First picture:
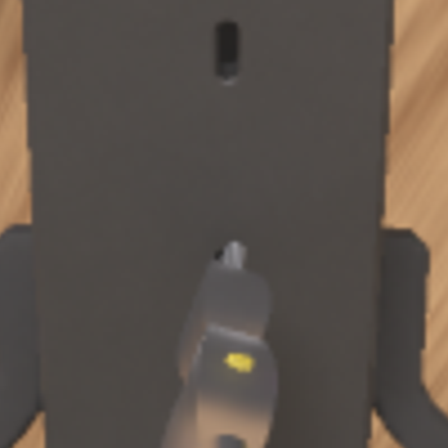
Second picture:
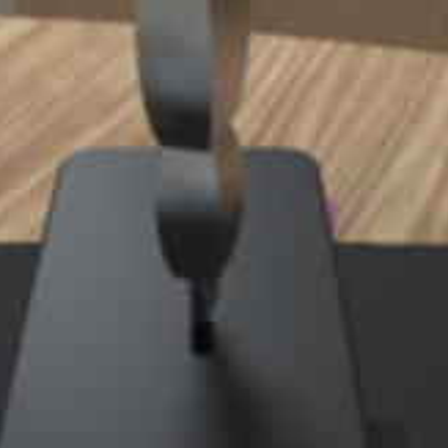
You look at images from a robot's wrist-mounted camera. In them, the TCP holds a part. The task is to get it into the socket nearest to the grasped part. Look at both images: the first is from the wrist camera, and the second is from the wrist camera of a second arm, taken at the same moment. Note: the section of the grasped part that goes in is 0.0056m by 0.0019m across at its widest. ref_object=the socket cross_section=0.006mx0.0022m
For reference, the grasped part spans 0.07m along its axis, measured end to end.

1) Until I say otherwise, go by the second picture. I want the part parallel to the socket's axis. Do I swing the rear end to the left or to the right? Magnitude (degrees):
right, 1 degree
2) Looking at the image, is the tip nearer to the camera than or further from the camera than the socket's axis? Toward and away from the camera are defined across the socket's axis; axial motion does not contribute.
further
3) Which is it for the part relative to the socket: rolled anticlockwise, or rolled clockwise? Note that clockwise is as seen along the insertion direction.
clockwise
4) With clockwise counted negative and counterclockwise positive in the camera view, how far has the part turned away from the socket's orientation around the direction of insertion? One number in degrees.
-19°
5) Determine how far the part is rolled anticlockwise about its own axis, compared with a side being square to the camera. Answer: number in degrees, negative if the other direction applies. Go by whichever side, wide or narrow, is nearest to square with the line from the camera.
-20
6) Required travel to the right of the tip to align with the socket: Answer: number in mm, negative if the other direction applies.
-0.3
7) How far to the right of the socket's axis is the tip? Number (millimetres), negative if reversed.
0.3
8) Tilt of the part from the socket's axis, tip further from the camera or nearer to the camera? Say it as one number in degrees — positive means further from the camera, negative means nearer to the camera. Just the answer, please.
0
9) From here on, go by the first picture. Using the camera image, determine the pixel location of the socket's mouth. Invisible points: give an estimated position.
(226, 276)
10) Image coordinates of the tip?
(228, 265)
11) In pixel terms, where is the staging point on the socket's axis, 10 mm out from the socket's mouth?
(225, 321)
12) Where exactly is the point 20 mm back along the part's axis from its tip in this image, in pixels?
(221, 361)
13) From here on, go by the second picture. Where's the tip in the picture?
(204, 307)
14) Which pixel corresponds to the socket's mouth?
(202, 336)
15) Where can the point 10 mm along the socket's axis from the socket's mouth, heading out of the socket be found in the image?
(202, 260)
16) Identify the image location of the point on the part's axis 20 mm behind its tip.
(199, 142)
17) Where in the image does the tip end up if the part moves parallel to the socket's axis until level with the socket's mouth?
(204, 322)
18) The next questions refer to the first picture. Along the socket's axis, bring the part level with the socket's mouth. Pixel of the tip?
(228, 256)
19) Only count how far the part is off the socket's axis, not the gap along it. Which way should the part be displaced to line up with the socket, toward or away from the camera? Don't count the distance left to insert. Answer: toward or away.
away
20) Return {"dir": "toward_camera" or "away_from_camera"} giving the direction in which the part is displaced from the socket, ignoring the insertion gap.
{"dir": "toward_camera"}
